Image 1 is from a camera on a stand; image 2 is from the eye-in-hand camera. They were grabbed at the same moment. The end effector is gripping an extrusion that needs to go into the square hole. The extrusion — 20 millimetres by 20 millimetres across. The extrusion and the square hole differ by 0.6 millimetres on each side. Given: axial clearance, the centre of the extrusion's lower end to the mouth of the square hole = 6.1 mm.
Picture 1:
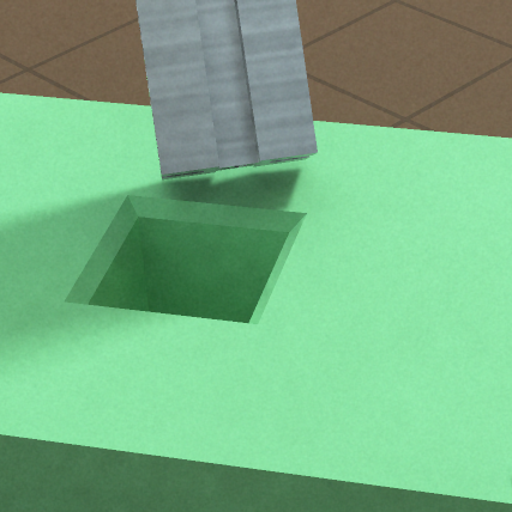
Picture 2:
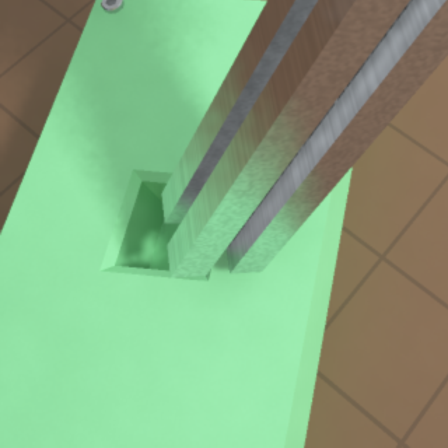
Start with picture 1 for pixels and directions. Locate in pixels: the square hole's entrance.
[189, 256]
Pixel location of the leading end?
[236, 166]
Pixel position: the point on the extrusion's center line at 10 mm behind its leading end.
[225, 91]
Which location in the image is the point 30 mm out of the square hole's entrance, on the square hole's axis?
[169, 49]
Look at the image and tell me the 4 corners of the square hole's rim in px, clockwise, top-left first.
[136, 204], [288, 219], [246, 313], [84, 294]
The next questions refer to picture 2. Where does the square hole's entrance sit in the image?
[169, 223]
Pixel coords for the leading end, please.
[212, 232]
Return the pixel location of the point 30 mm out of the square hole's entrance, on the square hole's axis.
[117, 172]
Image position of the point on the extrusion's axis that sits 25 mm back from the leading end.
[250, 177]
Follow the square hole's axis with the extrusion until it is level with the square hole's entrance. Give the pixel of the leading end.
[219, 241]
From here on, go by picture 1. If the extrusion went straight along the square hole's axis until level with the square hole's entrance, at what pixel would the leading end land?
[239, 205]
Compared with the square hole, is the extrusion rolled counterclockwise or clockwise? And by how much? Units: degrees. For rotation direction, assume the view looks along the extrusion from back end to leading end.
21 degrees counterclockwise
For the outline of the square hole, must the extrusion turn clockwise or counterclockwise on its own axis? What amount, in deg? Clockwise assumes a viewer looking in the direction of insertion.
21 degrees clockwise
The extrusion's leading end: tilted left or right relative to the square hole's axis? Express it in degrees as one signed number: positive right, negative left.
4
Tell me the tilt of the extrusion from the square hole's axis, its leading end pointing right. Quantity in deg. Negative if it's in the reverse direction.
4
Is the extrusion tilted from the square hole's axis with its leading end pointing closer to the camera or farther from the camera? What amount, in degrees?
34 degrees closer
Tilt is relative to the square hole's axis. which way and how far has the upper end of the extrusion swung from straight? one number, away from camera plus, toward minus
+34°
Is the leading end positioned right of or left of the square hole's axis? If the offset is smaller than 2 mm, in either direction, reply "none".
Right
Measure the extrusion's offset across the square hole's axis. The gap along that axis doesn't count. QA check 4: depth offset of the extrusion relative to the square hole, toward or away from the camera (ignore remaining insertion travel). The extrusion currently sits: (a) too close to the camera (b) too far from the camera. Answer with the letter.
b
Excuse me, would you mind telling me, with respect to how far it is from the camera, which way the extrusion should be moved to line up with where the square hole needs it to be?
Nearer the camera
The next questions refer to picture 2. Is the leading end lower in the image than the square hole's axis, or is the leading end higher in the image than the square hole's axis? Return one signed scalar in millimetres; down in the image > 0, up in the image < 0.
4.4
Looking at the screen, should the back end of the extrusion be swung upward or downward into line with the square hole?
downward
